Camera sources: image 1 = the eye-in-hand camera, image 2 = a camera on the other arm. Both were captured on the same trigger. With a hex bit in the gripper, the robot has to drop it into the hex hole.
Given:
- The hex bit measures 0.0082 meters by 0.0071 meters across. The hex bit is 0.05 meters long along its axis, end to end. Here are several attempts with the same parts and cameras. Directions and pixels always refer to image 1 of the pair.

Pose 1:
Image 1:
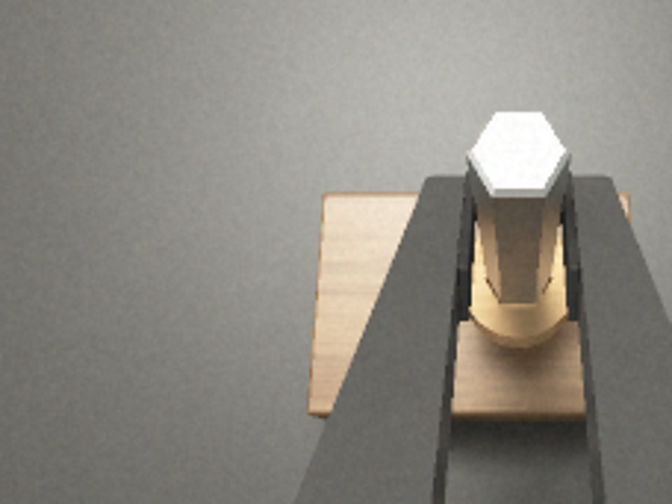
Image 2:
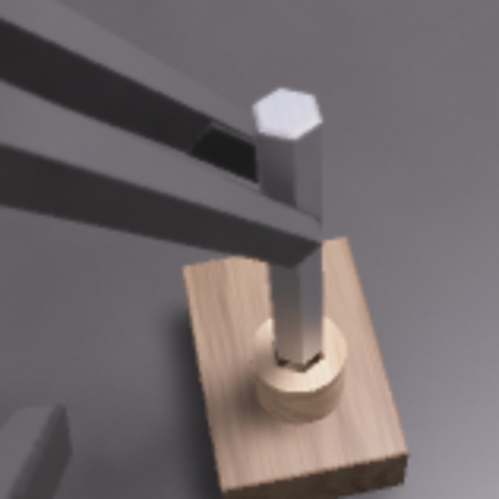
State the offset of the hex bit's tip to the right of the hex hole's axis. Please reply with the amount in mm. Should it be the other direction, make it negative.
0.0

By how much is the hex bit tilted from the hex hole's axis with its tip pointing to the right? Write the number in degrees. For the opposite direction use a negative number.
0.0

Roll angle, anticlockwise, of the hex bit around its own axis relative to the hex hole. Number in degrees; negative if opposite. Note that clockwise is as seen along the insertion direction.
0.0

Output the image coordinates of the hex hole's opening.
(518, 278)

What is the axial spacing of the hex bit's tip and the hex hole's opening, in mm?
2.1

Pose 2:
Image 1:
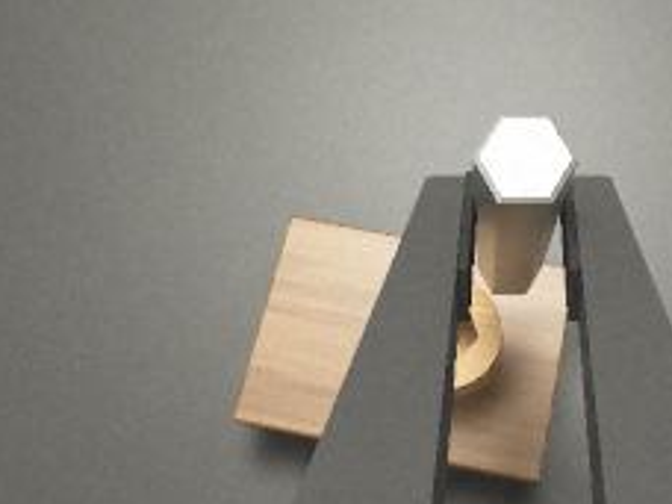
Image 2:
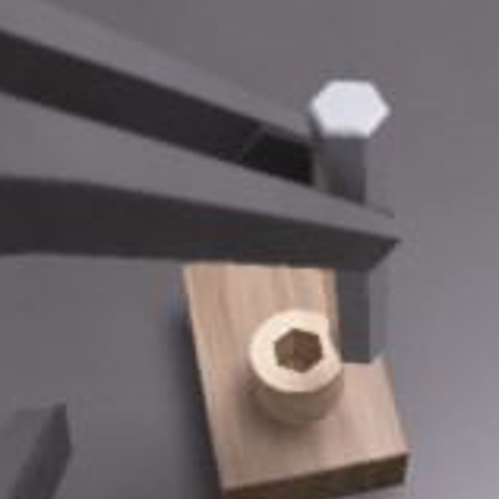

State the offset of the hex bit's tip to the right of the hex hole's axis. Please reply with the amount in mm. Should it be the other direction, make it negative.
+8.3

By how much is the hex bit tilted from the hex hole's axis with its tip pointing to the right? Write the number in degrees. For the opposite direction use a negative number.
-1.7

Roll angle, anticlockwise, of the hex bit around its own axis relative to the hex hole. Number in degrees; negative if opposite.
+10.7

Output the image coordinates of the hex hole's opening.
(446, 331)

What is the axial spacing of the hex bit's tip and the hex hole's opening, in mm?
10.9

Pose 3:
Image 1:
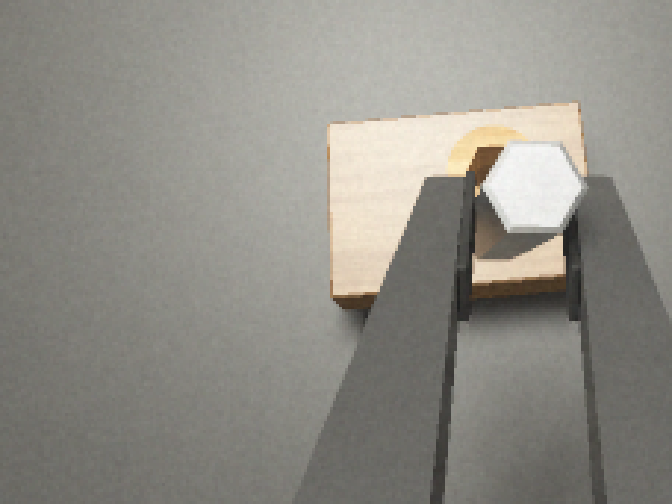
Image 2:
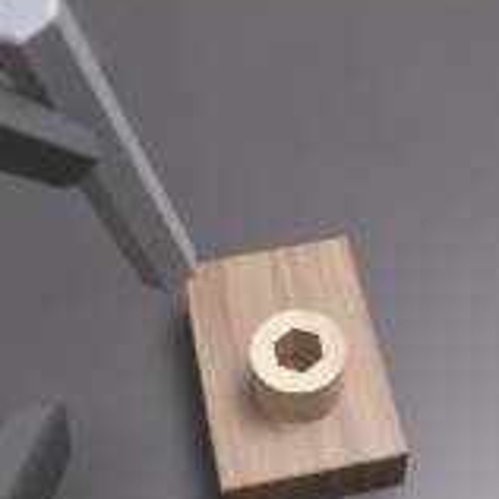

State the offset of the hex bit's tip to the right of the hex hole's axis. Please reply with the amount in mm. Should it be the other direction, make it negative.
+0.7

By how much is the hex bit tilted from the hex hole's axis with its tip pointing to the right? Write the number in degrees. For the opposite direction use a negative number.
-5.2

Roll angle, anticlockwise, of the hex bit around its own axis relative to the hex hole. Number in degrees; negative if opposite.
-5.3

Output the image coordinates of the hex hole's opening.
(493, 168)

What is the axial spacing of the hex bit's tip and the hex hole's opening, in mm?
25.7

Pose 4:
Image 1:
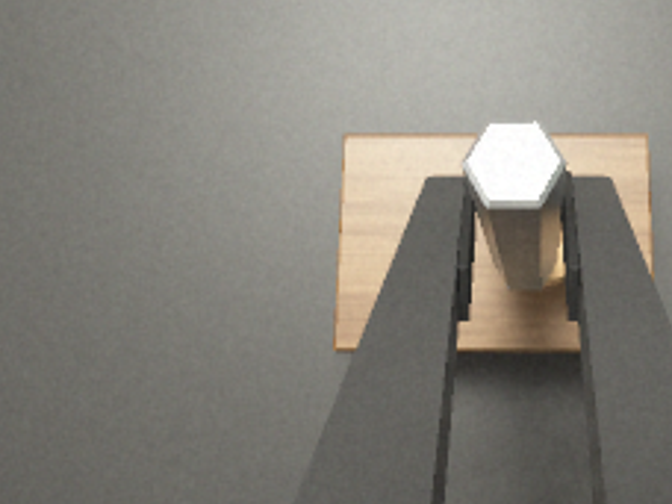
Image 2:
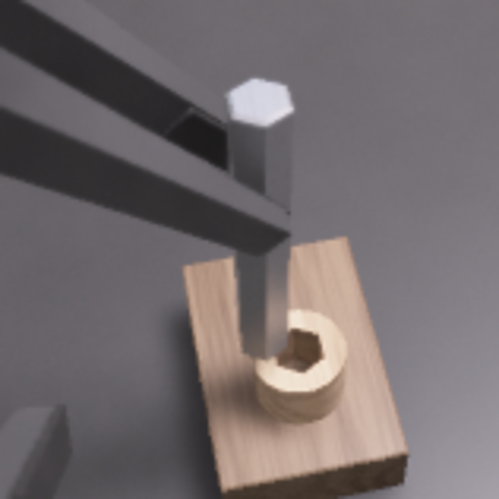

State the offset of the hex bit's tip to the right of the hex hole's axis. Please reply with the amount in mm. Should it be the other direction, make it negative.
-2.0

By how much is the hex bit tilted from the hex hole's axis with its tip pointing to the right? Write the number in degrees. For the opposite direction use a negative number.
+1.4

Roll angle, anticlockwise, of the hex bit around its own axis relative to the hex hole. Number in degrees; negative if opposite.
0.0

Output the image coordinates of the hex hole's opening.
(540, 222)

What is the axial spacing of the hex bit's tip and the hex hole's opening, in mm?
1.4

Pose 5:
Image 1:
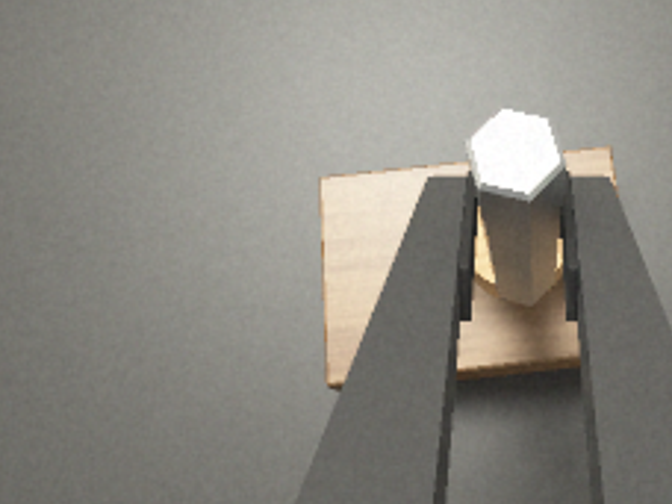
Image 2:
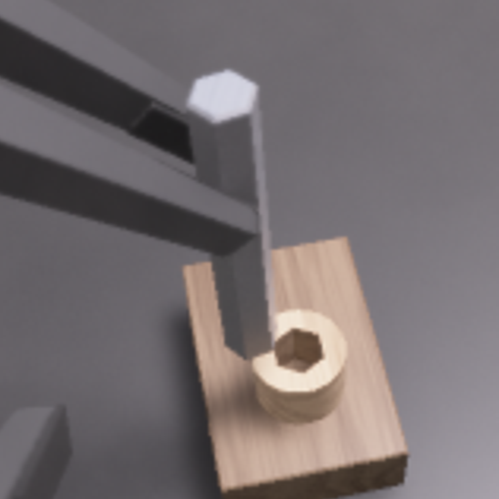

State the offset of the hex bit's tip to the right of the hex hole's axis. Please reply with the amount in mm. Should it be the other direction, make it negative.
+1.0

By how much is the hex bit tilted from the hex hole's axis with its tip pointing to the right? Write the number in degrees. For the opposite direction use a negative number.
+0.6

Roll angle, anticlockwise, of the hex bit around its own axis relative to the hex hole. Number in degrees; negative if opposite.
-20.5

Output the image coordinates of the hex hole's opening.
(515, 232)

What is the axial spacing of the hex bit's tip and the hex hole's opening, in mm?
6.1

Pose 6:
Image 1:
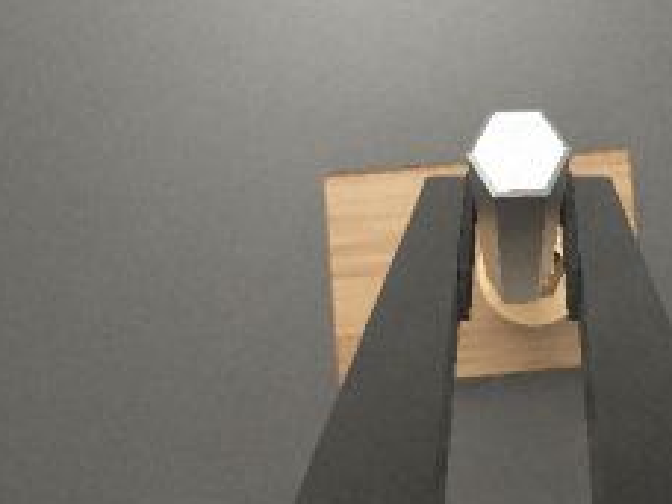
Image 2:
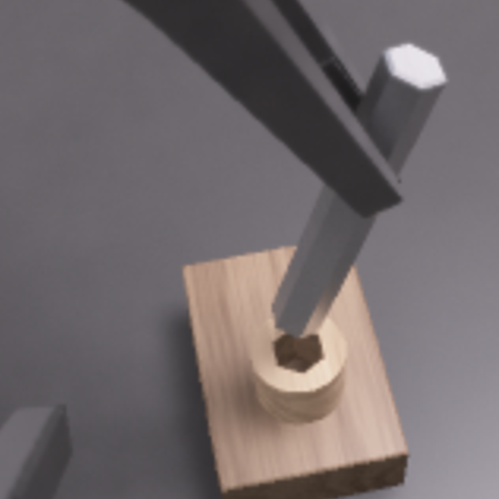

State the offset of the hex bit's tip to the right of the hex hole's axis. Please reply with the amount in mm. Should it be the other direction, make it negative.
-2.4

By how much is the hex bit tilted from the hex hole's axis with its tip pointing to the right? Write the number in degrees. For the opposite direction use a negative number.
+3.4

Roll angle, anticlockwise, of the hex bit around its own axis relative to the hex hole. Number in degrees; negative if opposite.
-2.3

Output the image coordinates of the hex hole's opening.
(534, 268)

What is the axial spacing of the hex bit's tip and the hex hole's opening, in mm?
5.2
